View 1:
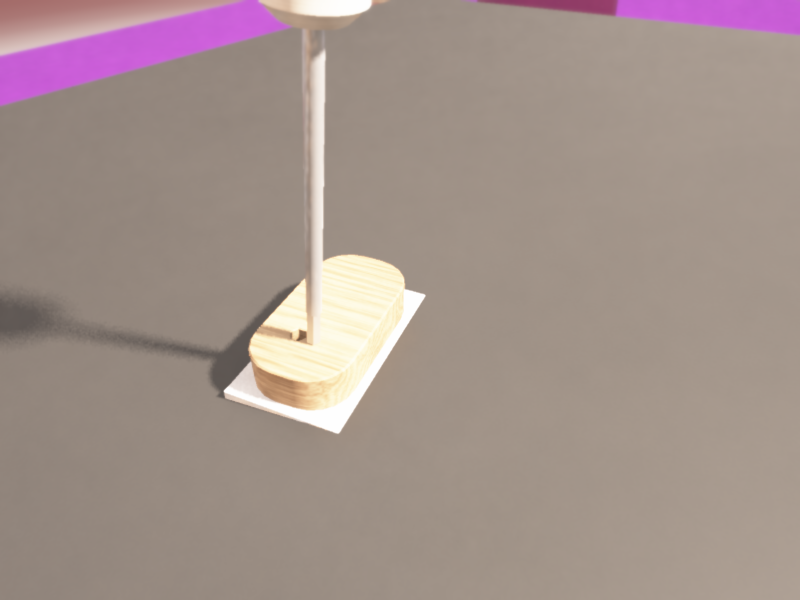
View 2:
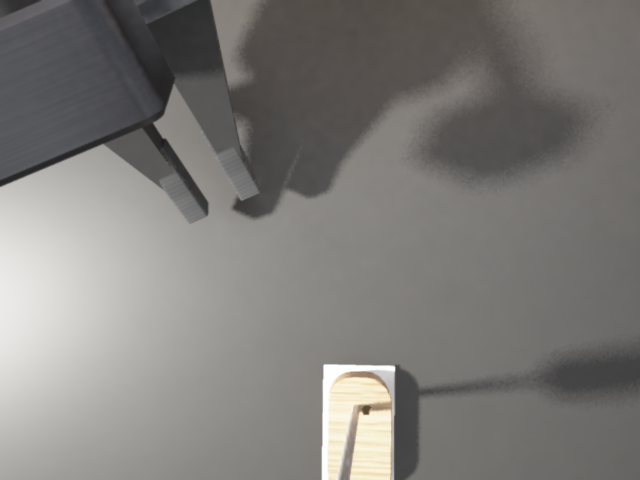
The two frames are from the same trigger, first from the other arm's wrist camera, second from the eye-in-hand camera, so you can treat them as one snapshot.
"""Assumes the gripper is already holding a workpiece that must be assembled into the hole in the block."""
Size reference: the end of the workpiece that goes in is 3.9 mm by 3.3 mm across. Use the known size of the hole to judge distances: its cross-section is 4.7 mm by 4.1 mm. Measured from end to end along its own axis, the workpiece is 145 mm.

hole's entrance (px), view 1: x=298, y=334
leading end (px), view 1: x=313, y=340
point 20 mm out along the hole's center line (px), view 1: x=289, y=271
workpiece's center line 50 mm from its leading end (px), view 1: x=313, y=160
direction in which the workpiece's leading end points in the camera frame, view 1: [-0.10, 0.75, 0.66]
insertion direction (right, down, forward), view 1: [-0.01, 0.78, 0.63]
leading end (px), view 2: x=355, y=408
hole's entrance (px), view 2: x=366, y=410
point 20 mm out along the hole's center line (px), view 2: x=370, y=428
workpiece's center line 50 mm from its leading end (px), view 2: x=346, y=464
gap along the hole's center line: 0 mm
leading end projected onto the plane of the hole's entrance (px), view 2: x=355, y=408
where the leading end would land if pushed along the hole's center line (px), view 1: x=313, y=341

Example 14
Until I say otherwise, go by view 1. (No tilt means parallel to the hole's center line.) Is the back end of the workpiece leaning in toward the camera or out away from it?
toward

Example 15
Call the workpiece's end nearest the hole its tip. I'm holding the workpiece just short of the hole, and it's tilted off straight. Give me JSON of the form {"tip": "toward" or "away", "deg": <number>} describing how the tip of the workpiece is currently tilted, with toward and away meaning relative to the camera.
{"tip": "away", "deg": 3}

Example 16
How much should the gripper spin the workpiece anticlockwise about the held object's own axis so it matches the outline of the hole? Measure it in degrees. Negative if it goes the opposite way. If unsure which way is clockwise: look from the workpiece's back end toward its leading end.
1

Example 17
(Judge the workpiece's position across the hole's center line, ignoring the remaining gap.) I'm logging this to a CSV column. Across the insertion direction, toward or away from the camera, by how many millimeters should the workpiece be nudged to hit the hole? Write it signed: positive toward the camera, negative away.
-3

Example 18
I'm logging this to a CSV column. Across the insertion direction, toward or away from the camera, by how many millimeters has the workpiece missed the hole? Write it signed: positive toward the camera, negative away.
3

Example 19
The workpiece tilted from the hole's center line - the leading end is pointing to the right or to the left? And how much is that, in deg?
left, 5°

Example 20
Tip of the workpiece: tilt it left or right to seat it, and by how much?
Right by 5°
